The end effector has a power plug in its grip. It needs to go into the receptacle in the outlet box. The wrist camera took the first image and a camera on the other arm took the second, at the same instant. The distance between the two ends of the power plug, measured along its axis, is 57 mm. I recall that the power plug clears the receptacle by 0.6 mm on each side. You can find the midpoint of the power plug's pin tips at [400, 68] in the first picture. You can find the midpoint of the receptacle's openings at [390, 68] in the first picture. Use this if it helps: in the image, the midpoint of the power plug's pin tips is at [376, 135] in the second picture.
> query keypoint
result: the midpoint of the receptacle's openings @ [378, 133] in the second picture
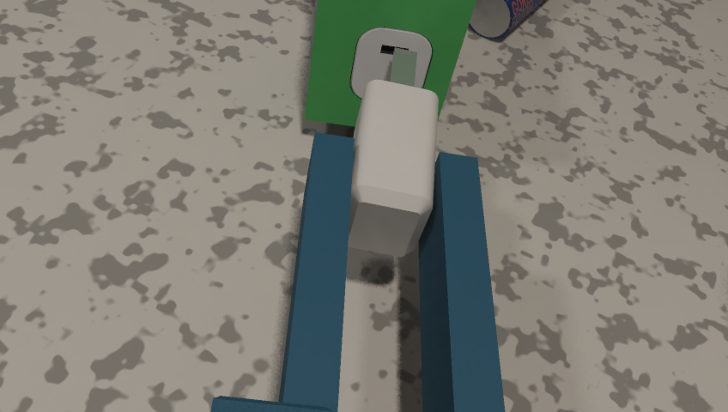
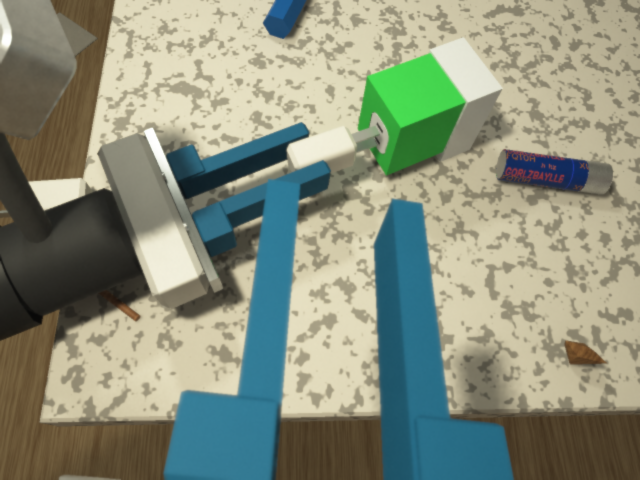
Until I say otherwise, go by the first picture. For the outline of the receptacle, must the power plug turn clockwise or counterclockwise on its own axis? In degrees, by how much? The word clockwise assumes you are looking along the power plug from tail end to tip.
2° counterclockwise

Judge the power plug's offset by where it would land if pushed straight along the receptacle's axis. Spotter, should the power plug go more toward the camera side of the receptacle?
No

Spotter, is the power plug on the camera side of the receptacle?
Yes

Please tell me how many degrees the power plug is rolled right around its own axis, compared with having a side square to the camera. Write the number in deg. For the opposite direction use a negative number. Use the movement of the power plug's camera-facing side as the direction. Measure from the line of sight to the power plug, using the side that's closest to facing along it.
+8

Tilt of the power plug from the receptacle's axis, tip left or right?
right

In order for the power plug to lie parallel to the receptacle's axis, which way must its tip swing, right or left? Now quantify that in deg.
4° left

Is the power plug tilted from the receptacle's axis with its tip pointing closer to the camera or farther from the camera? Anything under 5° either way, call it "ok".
ok

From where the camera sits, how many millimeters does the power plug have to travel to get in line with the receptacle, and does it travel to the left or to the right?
2.9 mm, to the left

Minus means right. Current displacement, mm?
-2.9 mm

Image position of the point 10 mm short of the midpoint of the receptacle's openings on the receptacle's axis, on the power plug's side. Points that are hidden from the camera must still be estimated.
[390, 91]

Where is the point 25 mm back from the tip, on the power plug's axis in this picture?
[393, 131]

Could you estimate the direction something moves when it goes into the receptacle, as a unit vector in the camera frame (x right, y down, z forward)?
[0.03, -0.76, 0.65]

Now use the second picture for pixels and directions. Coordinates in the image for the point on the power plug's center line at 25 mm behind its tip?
[339, 148]

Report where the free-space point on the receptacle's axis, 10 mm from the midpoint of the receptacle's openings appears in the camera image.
[364, 139]

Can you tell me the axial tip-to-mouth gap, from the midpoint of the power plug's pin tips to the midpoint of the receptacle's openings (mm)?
2.8

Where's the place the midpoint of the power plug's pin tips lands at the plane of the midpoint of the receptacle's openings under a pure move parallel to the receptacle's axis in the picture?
[380, 134]

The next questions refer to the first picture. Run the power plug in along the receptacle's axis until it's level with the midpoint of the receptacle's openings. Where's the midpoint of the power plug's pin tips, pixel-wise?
[400, 62]

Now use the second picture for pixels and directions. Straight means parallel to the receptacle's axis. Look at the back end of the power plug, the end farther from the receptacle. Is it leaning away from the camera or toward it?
Away

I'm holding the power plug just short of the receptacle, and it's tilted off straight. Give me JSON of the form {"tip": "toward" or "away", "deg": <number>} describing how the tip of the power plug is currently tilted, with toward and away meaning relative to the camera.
{"tip": "toward", "deg": 4}
